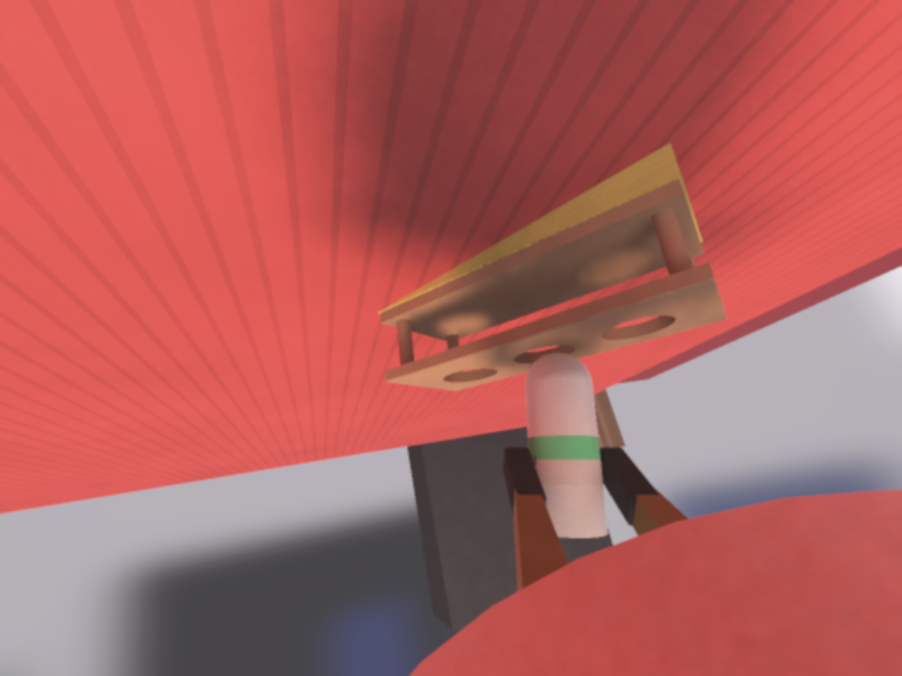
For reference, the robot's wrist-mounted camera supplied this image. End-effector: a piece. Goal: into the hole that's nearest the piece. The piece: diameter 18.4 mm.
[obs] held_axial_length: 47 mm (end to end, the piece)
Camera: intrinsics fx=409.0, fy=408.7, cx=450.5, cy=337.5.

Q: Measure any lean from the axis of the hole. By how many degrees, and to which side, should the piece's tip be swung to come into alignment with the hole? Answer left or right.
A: 7 degrees, left
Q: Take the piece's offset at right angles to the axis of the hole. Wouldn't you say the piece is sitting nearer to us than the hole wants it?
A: Yes
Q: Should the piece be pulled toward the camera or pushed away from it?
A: pushed
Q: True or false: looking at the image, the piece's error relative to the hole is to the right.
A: True
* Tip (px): (555, 354)
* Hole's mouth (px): (543, 355)
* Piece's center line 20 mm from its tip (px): (561, 424)
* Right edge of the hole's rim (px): (575, 349)
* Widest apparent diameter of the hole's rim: 62 px
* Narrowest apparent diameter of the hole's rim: 14 px
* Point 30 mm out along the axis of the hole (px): (564, 454)
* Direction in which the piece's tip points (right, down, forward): [0.00, -0.96, 0.29]
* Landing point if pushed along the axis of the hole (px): (554, 346)
